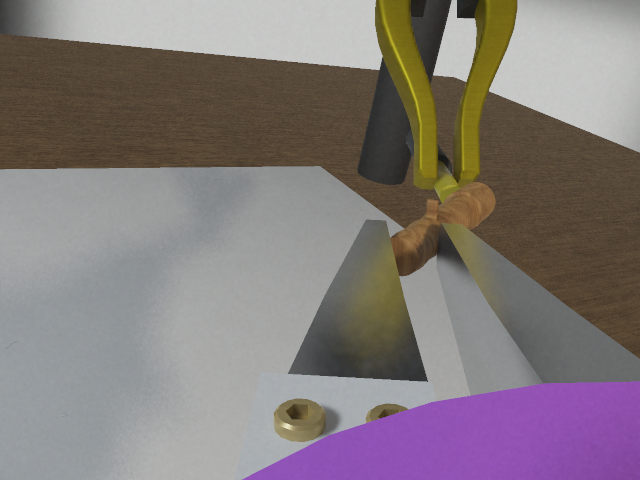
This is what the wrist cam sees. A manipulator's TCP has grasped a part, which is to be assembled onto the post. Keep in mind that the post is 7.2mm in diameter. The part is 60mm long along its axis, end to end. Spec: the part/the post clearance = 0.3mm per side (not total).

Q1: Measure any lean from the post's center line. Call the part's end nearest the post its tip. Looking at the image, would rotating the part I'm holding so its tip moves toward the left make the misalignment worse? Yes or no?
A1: No

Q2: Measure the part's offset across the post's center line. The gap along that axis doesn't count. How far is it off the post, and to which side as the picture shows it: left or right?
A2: 7.0 mm to the right

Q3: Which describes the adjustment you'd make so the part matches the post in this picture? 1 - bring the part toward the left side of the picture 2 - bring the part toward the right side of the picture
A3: 1
